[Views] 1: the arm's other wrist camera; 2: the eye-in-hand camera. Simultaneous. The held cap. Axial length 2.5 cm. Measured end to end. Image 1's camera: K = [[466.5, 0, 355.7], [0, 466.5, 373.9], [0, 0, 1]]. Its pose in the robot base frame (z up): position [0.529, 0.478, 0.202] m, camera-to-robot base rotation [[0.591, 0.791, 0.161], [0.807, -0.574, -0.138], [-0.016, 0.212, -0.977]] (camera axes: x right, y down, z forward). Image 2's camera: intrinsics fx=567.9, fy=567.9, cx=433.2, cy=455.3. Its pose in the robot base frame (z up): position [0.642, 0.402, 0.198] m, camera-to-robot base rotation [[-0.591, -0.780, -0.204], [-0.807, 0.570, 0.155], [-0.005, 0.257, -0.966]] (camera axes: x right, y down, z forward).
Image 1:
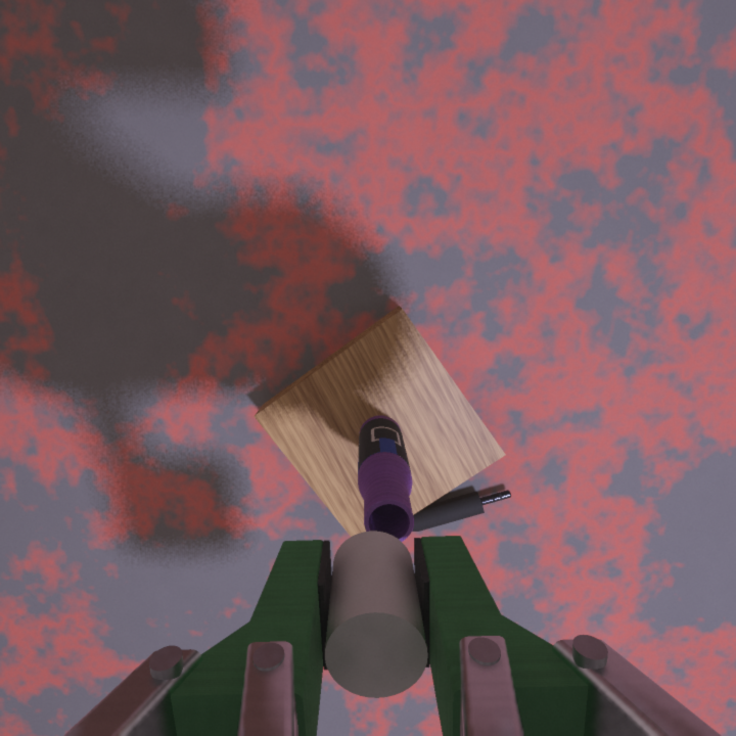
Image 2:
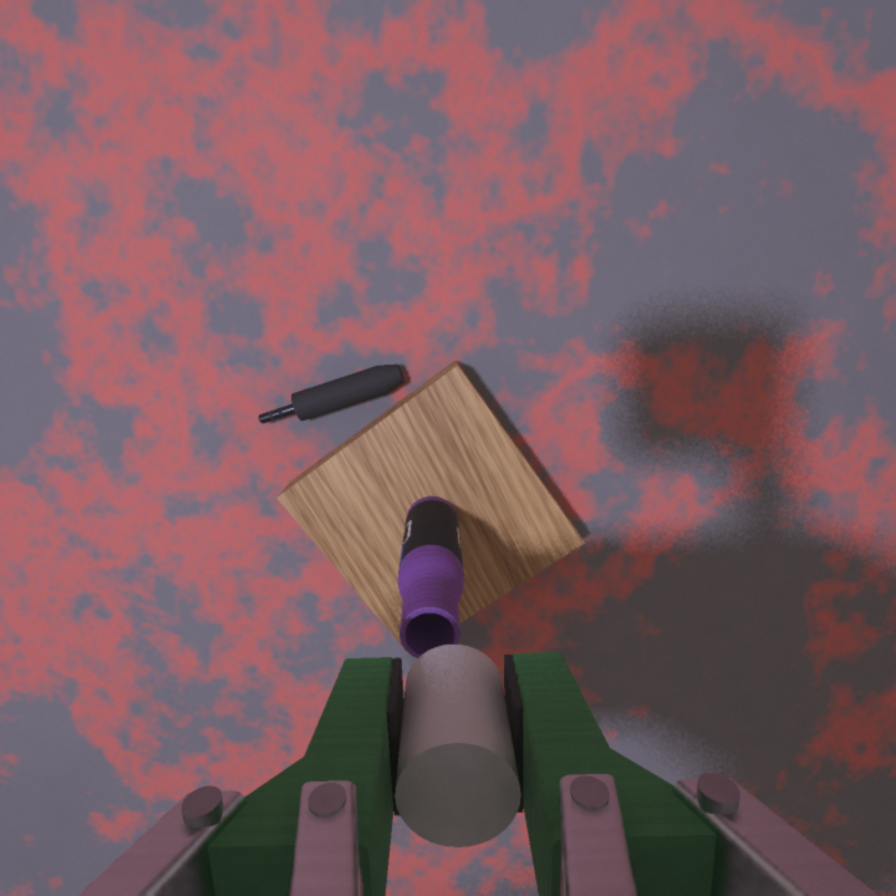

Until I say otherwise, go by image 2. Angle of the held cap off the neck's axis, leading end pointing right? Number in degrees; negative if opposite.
0

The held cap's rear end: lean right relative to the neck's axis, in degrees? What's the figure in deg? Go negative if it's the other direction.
0

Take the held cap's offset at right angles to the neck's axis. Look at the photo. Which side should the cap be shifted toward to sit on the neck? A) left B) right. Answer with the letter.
A

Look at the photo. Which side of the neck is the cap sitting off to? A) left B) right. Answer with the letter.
B
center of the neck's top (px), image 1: (389, 522)
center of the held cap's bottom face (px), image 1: (372, 565)
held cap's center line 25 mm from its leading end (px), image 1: (376, 654)
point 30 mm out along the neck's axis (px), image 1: (396, 599)
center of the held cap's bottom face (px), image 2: (453, 686)
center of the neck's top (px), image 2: (429, 635)
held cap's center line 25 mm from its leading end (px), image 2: (457, 793)
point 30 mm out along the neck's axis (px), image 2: (427, 734)
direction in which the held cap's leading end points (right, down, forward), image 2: [0.01, -0.23, 0.97]
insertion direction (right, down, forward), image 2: [0.00, -0.26, 0.97]
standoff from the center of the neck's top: 18 mm
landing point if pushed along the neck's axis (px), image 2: (451, 633)
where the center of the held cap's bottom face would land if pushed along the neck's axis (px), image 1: (371, 524)
